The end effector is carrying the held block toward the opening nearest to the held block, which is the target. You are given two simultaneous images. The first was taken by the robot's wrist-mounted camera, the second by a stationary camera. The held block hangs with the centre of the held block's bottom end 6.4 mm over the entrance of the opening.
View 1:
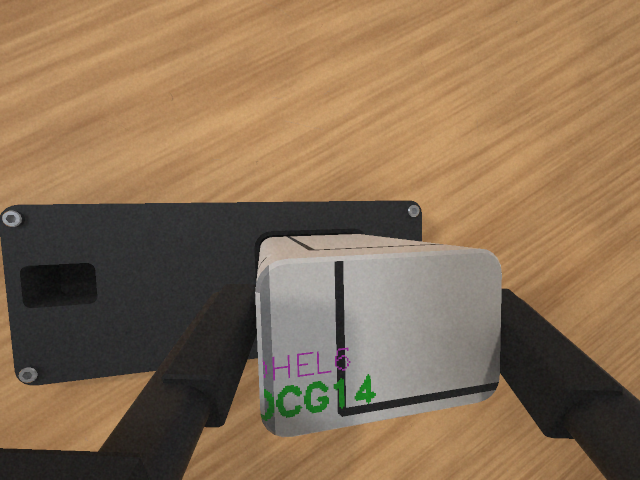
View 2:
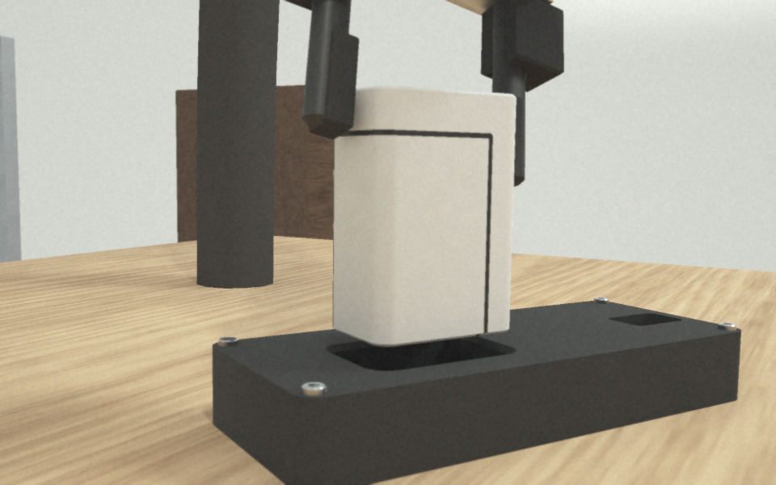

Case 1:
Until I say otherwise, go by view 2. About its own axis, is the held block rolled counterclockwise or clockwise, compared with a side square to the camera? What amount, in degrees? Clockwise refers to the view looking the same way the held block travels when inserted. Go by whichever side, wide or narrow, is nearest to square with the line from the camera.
counterclockwise, 34 degrees
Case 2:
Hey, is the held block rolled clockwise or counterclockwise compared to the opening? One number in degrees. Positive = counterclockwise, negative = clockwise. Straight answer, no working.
0
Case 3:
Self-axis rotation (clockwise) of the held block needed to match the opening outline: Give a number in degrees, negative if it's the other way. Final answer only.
0
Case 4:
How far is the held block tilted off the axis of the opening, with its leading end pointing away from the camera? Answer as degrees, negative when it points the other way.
0
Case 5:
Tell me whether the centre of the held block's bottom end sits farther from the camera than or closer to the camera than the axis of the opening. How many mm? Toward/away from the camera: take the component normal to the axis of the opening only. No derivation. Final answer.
closer, 0.1 mm
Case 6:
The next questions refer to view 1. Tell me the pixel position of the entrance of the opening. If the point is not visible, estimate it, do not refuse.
(314, 269)
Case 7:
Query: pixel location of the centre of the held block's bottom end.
(317, 271)
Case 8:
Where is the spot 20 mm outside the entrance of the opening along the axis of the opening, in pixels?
(323, 277)
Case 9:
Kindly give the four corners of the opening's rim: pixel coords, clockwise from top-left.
(258, 235), (365, 232), (366, 299), (261, 309)
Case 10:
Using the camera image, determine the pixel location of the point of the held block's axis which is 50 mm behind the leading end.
(351, 302)
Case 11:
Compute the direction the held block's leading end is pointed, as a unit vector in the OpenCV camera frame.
[-0.20, -0.06, 0.98]
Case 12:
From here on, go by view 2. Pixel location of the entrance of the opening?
(420, 349)
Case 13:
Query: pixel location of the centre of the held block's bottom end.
(421, 329)
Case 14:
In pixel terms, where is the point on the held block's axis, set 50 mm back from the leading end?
(423, 173)
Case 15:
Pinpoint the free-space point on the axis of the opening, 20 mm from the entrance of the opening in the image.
(421, 287)
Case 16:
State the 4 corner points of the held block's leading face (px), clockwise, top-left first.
(329, 327), (453, 314), (512, 331), (380, 348)
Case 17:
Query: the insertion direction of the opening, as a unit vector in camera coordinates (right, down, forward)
[-0.01, 0.99, 0.10]
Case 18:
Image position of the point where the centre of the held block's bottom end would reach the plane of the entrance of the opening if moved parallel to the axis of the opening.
(420, 349)
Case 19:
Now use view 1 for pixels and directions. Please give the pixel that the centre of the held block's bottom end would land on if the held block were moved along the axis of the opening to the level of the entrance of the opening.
(315, 269)
